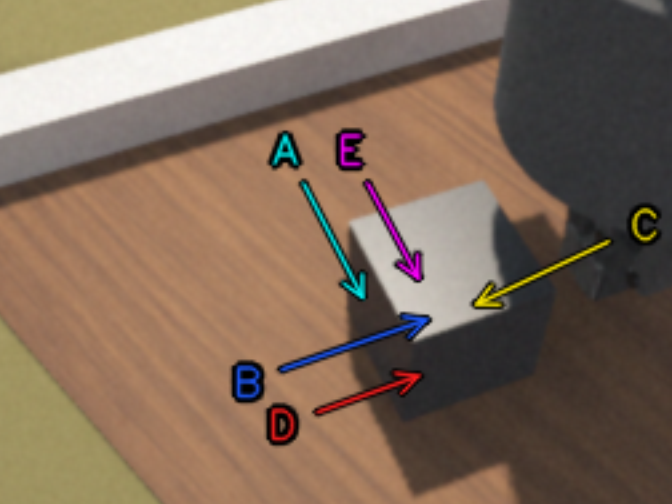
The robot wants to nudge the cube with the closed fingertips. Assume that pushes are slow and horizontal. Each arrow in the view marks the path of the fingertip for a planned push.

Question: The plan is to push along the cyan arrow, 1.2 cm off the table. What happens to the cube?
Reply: It slides, and turns counterclockwise by about 40° (seen from above).

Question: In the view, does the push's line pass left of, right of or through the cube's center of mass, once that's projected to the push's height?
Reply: Left of it

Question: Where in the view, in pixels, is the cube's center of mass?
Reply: [443, 300]

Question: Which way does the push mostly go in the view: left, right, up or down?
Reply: down

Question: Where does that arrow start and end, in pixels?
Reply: From [303, 183] to [362, 297]
